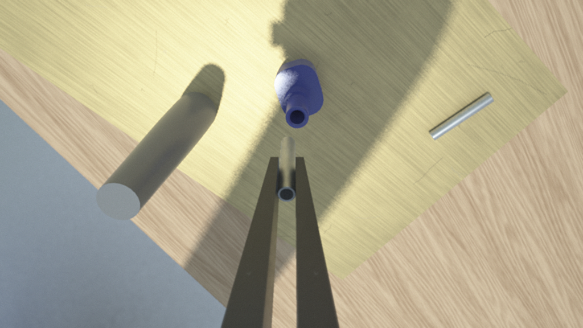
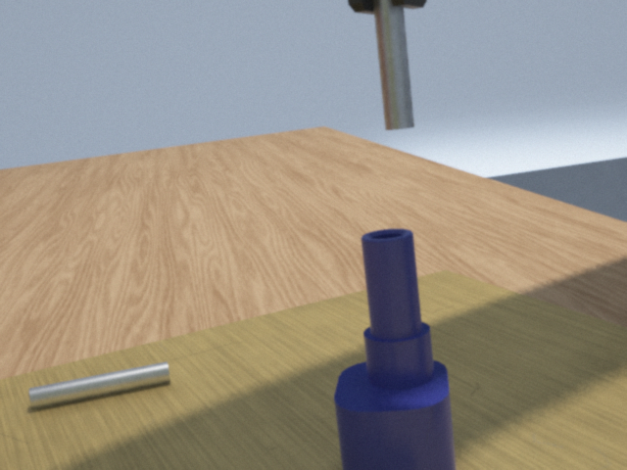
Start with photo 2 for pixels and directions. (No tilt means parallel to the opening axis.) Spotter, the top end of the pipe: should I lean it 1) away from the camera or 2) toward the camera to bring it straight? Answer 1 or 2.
2

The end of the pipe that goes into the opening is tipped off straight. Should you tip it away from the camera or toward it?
away

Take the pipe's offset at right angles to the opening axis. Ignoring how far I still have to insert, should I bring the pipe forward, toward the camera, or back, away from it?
I should bring it forward.

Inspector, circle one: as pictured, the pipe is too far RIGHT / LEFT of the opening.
Right
